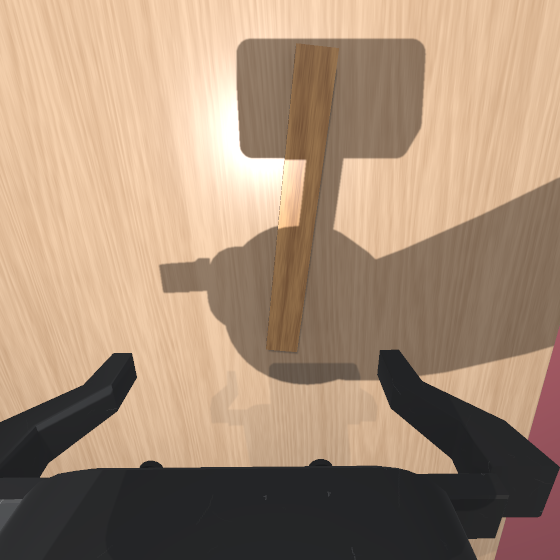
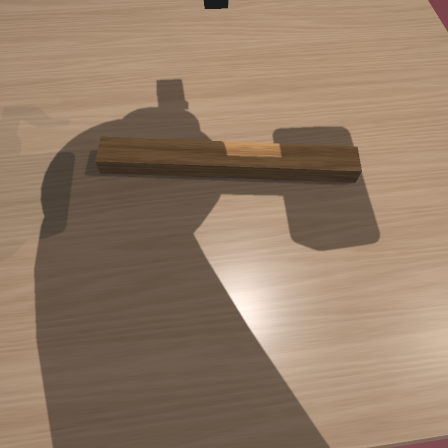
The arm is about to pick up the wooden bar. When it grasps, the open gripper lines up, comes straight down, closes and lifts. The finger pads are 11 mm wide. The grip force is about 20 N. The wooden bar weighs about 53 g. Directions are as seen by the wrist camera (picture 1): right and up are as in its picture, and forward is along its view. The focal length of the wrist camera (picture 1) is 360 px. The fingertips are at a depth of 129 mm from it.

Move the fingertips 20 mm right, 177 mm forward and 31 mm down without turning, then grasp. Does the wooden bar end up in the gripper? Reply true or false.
false
